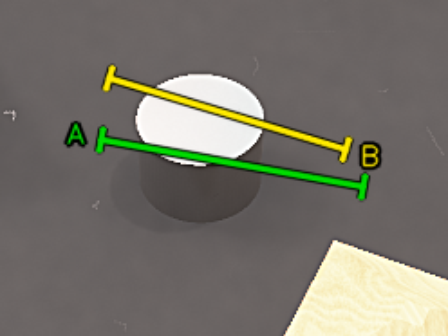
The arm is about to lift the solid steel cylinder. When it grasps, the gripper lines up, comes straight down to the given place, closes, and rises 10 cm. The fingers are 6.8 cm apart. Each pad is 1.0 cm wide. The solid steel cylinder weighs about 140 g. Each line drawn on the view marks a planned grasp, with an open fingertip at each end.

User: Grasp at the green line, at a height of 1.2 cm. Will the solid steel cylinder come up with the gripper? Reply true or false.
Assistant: true
